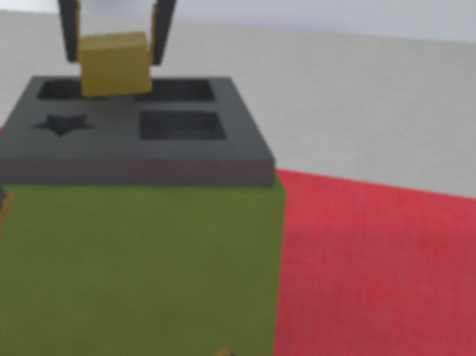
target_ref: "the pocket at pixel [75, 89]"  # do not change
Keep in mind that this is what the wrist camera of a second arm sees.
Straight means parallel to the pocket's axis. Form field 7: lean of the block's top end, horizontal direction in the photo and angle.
Left, 4.1°

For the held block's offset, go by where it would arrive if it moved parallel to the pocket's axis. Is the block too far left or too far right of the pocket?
right

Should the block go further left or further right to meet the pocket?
left

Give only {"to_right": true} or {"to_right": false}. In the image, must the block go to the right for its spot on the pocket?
{"to_right": false}
